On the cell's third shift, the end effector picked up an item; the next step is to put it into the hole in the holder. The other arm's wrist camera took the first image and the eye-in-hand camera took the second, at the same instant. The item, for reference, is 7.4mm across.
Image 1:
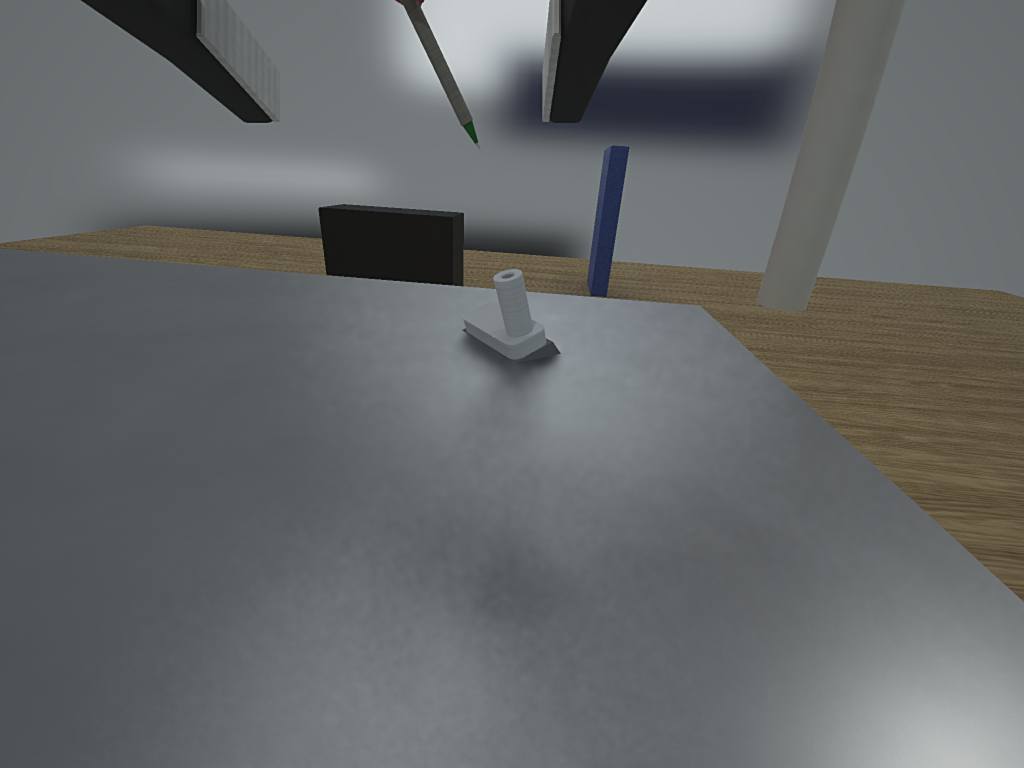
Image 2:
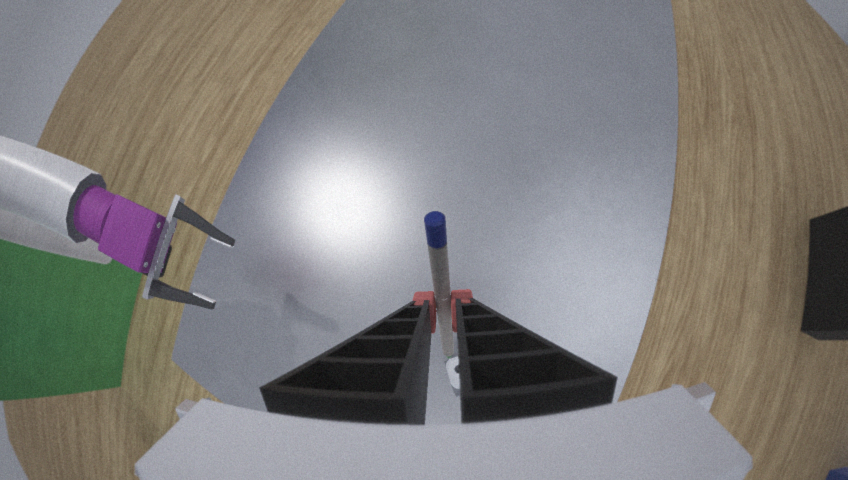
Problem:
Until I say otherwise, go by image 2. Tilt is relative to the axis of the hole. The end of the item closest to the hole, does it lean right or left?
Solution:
It leans left.
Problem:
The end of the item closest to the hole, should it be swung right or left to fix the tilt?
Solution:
It should be swung right.
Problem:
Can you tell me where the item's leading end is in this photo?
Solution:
(449, 359)
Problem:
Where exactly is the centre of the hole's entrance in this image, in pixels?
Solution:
(459, 368)
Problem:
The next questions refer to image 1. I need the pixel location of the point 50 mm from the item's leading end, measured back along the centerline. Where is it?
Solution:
(433, 51)
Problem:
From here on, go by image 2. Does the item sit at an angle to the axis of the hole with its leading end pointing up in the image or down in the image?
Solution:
down
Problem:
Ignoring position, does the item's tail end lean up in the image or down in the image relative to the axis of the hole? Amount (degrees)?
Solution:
up, 13.7°
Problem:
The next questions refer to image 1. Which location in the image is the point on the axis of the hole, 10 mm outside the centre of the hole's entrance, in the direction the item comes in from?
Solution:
(504, 261)
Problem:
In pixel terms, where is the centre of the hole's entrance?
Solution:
(507, 275)
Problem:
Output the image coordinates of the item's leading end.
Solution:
(479, 149)
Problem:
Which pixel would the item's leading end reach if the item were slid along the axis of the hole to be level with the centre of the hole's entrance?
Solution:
(507, 275)
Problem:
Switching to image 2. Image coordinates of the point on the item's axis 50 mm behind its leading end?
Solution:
(445, 327)
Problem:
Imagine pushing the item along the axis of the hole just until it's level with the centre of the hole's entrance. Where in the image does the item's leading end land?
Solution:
(459, 368)
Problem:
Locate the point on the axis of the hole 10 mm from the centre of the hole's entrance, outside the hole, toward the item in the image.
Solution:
(458, 367)
